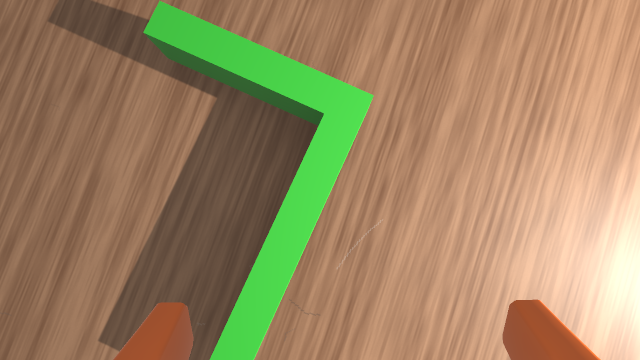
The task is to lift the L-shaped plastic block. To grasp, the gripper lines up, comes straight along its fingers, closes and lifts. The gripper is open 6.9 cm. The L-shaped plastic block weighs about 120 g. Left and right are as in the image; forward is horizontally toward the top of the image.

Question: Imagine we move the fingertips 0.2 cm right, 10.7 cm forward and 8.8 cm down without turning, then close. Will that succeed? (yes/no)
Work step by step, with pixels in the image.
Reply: Open fingertips: (264, 33) and (415, 31)
Their height above the table: 3.9 cm
Way in: clear.
Between the pads: nothing. They close 0.8 cm to the side of it.
Answer: no

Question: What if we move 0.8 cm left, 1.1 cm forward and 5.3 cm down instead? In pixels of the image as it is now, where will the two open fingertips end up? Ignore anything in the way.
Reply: (218, 251) and (414, 250)
